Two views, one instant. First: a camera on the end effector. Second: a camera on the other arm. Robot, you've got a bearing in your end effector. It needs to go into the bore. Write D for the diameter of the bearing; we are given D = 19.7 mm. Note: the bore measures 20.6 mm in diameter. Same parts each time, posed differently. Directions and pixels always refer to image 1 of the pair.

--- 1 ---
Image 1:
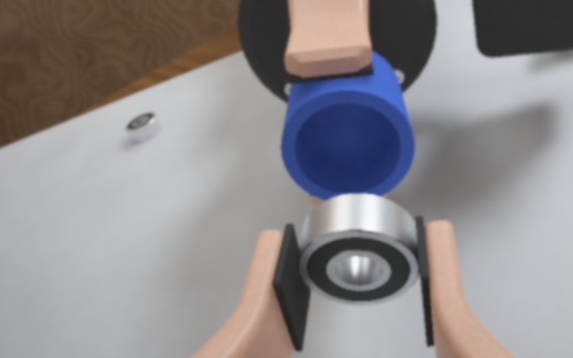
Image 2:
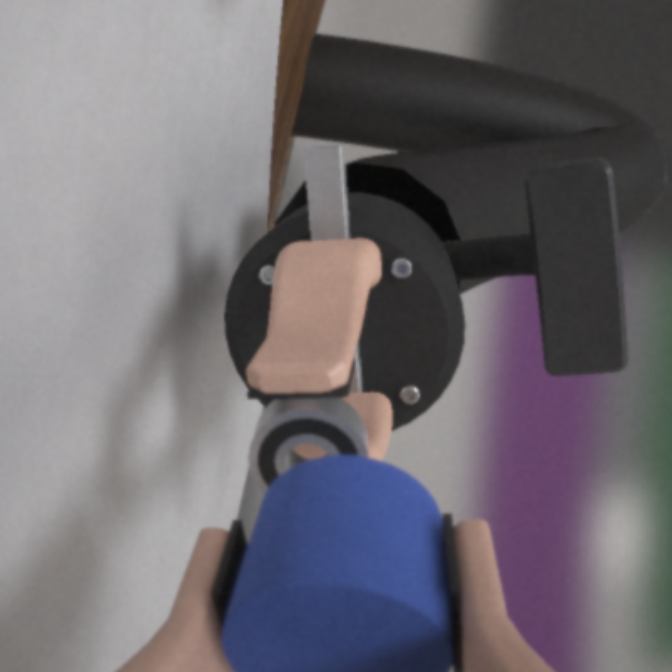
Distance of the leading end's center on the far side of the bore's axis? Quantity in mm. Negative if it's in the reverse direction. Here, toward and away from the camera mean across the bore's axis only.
7.9
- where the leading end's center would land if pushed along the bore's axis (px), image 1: [356, 183]

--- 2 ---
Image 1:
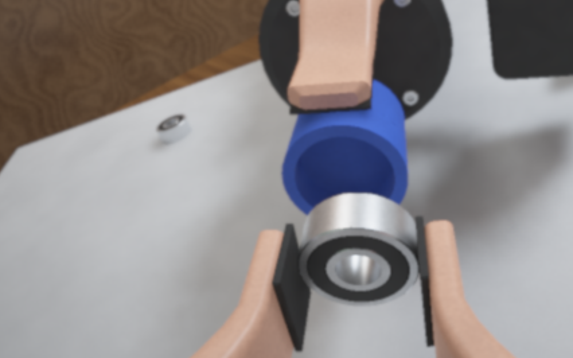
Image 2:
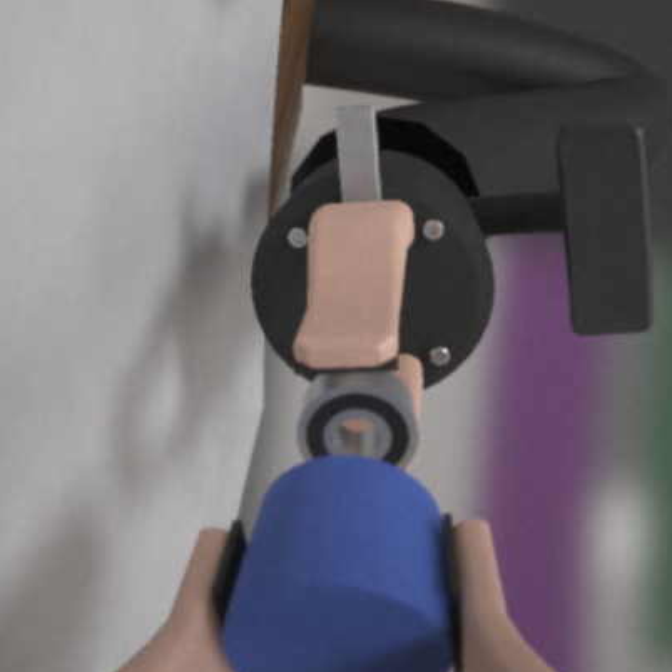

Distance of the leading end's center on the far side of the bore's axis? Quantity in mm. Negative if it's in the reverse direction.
-1.0
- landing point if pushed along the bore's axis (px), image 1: [363, 177]

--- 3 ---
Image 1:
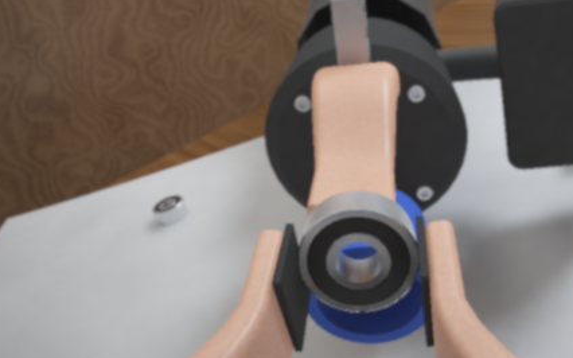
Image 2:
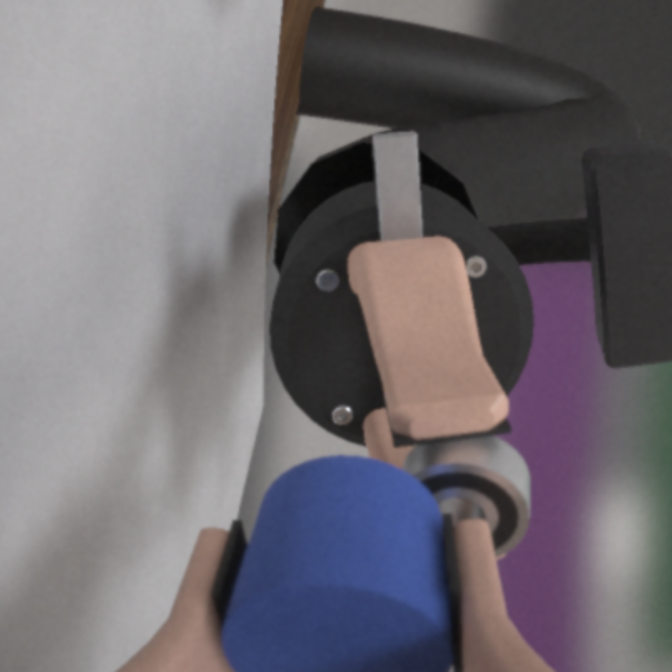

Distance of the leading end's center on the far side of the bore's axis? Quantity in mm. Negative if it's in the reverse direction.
-15.2
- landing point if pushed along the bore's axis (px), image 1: [359, 235]

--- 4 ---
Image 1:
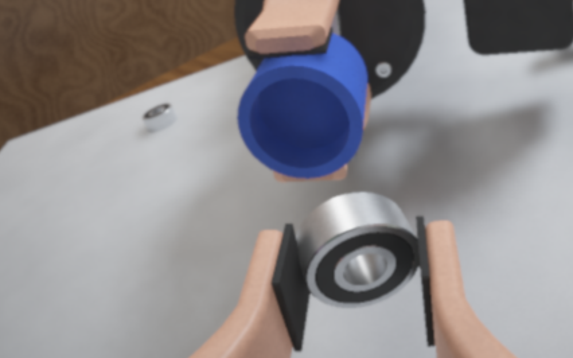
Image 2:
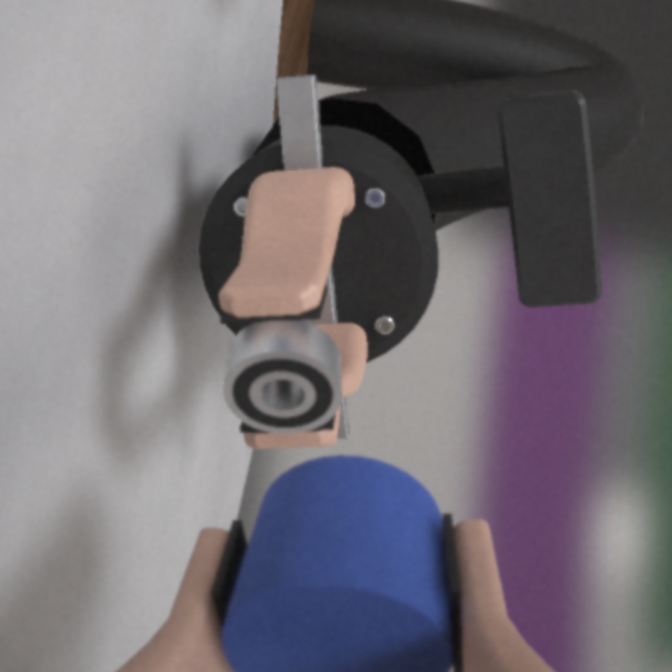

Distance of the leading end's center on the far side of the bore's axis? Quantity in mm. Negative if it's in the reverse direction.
8.0
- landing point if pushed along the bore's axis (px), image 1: [357, 171]

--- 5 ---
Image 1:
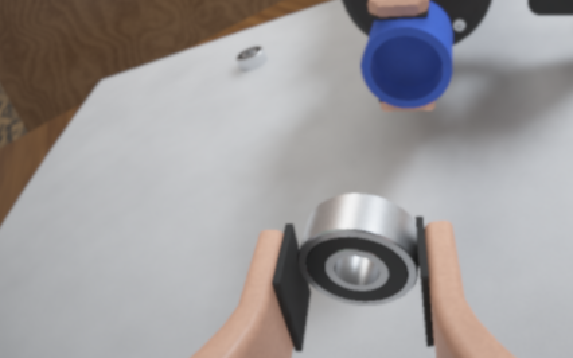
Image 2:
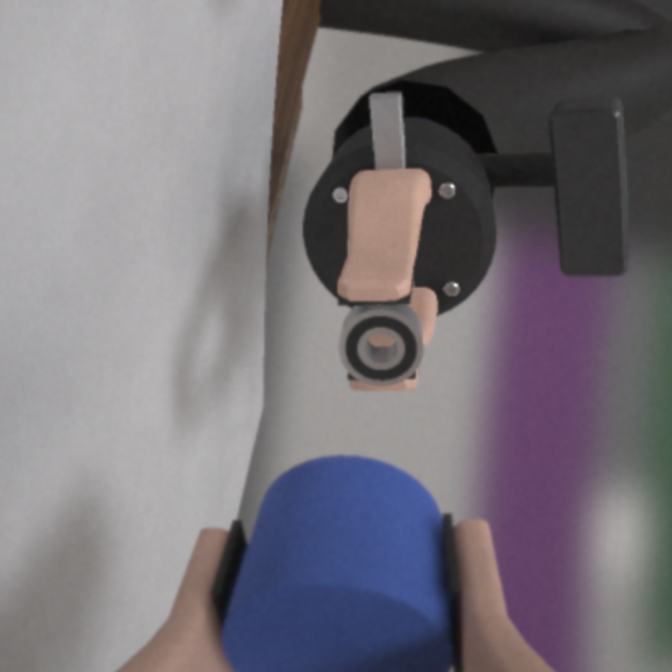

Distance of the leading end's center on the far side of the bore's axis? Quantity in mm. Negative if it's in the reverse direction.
-1.3
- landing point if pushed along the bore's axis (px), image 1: [398, 63]
